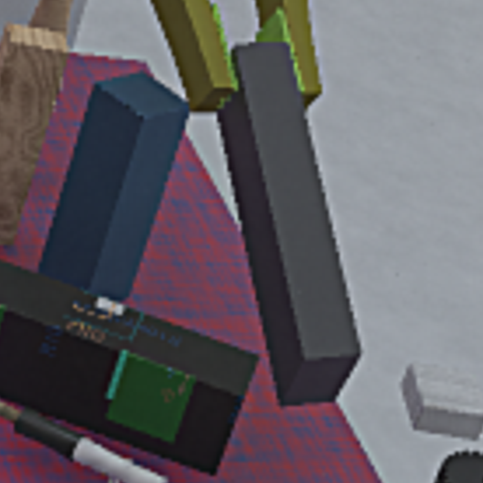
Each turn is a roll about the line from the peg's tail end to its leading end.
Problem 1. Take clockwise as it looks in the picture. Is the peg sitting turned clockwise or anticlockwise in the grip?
Anticlockwise
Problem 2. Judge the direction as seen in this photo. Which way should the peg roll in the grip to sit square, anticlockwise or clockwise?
Clockwise
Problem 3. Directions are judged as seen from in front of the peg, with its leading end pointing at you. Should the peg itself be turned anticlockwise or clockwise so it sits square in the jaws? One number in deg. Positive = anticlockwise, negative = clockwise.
-15
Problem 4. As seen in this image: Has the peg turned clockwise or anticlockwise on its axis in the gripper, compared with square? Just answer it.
Anticlockwise
